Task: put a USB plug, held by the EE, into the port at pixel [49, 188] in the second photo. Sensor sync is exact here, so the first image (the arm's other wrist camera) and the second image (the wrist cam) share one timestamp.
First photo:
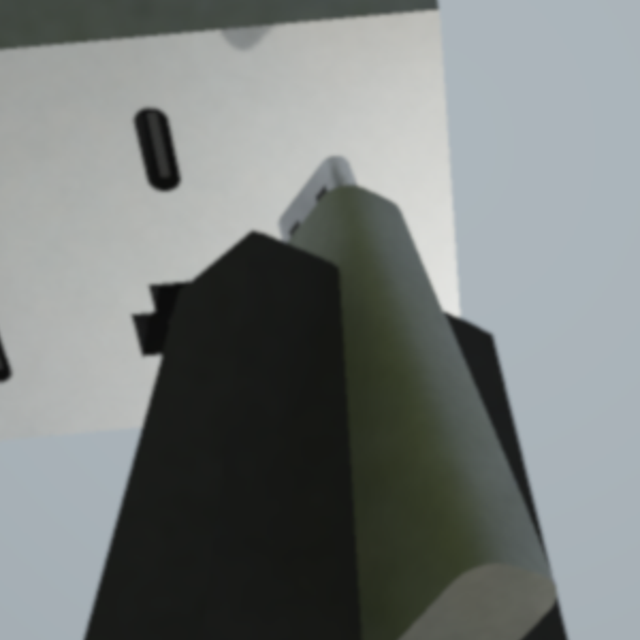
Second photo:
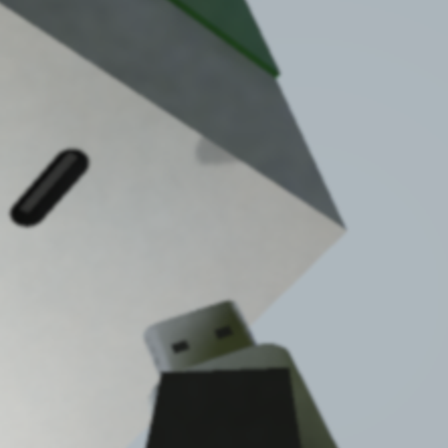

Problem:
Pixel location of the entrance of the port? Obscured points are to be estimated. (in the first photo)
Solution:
x=157, y=150

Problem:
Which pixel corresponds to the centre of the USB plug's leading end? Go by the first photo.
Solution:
x=313, y=193

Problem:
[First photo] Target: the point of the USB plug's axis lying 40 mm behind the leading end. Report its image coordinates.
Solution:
x=451, y=611

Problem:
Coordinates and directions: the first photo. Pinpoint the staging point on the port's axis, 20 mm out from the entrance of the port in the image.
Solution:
x=129, y=308

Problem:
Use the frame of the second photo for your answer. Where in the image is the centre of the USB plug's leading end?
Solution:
x=190, y=319

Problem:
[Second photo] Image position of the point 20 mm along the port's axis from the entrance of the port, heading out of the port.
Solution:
x=78, y=355

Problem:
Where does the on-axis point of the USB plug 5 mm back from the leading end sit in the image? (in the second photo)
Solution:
x=210, y=364

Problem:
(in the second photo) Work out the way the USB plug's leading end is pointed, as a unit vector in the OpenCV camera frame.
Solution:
[-0.38, -0.70, 0.60]

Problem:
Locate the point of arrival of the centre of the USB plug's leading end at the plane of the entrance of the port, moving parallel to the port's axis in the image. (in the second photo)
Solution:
x=172, y=258

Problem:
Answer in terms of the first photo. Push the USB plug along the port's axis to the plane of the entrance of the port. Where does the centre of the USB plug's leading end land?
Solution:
x=313, y=136

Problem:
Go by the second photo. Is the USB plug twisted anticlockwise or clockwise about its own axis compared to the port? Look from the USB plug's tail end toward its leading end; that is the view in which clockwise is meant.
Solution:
clockwise

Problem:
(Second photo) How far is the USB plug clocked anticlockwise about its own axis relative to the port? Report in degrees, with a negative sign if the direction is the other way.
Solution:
-41

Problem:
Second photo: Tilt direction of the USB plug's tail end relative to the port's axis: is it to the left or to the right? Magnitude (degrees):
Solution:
right, 7°

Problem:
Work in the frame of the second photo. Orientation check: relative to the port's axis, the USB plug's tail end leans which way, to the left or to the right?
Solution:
right

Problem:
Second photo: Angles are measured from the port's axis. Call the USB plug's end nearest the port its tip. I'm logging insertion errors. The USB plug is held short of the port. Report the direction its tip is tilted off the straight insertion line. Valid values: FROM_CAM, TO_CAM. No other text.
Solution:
TO_CAM

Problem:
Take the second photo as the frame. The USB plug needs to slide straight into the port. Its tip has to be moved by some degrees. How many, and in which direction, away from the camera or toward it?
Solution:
8 degrees, away from the camera.

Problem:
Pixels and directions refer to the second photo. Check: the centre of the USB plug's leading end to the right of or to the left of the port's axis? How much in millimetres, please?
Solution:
right, 9 mm

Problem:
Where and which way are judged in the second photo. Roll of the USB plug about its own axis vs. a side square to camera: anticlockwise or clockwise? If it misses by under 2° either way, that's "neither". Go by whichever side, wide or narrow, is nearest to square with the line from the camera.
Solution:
clockwise

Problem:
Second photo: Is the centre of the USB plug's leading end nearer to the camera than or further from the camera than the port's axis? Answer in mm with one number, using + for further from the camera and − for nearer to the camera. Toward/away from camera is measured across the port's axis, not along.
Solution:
+10

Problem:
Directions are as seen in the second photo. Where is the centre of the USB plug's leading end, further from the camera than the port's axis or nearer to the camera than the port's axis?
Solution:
further

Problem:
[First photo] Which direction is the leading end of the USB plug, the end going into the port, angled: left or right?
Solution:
left

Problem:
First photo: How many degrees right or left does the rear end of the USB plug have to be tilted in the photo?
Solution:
11° left.
